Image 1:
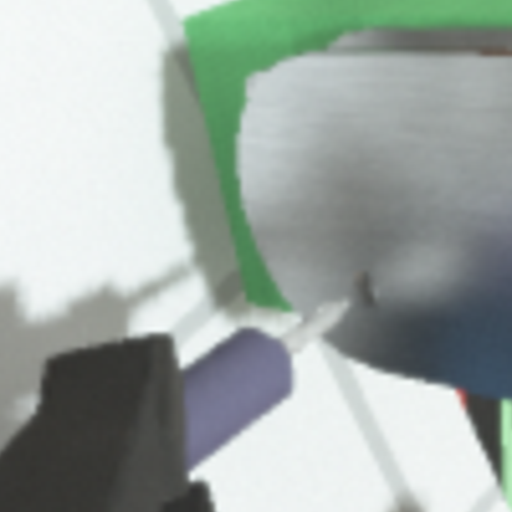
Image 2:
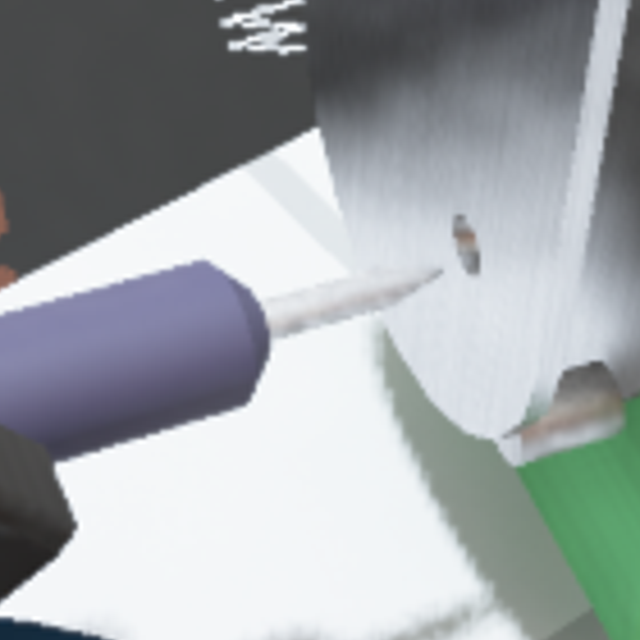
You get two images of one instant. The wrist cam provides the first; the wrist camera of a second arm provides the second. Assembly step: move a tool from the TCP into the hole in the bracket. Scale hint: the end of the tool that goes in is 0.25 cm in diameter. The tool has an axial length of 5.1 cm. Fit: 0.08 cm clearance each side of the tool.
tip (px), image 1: x=350, y=299
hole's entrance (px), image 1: x=365, y=288
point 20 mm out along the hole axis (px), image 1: x=228, y=358
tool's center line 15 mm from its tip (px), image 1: x=261, y=364
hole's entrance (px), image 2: x=466, y=246
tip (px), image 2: x=442, y=270
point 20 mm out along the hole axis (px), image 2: x=152, y=334
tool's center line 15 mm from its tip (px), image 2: x=217, y=334
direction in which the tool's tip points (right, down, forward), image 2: [0.86, -0.26, 0.45]
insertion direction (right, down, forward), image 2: [0.91, -0.27, 0.32]
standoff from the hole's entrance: 1.9 mm
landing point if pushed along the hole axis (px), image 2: x=470, y=262
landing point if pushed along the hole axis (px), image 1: x=362, y=293
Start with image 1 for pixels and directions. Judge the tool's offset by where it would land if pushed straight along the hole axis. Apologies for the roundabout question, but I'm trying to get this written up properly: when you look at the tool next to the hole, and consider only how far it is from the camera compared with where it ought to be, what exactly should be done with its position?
Move it closer to the camera
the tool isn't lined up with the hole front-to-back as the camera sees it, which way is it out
back, away from the camera
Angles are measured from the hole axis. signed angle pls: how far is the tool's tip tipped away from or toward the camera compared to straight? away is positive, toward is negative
+3°
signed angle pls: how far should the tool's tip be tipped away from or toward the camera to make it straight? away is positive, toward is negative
-3°
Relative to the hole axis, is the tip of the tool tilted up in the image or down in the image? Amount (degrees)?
up, 7°
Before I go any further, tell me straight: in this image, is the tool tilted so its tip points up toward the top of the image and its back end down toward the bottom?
Yes
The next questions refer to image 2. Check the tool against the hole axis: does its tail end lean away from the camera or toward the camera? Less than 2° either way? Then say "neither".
toward
